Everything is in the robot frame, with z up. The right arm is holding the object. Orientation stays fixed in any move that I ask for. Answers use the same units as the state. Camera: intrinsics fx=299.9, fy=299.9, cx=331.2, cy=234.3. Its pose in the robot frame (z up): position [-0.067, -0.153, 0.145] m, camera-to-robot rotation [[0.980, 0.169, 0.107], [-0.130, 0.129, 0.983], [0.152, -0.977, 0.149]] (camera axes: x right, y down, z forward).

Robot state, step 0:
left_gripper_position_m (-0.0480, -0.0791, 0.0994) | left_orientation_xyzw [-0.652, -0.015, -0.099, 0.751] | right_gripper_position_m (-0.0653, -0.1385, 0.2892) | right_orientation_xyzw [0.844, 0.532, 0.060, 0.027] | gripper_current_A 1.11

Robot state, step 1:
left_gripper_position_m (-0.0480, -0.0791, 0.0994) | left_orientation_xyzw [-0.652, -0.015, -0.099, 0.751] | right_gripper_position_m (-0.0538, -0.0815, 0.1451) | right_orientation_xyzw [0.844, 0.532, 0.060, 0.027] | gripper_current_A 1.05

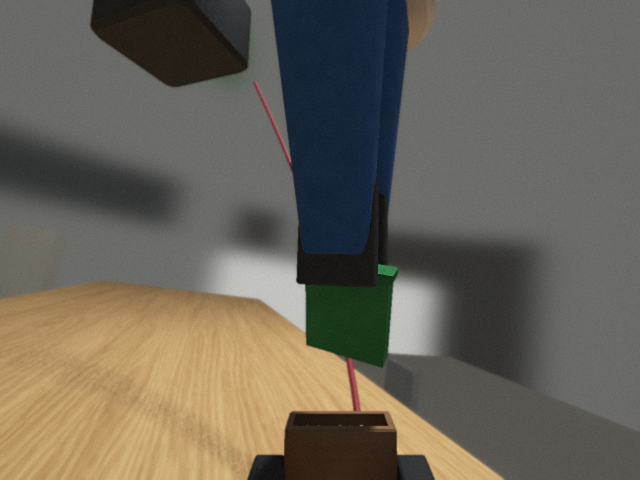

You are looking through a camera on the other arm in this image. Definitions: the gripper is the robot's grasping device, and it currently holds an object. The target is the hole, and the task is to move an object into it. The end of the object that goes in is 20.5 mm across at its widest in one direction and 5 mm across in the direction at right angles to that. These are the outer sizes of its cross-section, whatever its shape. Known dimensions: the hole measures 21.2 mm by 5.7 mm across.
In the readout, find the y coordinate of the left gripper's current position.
-0.0791 m

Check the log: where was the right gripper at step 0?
(-0.0653, -0.1385, 0.2892)

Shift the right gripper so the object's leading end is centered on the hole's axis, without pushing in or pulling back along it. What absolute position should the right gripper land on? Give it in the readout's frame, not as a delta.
(-0.0562, -0.0871, 0.1446)

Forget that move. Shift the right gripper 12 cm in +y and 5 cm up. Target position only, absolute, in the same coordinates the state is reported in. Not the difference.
(-0.0538, 0.0385, 0.1951)
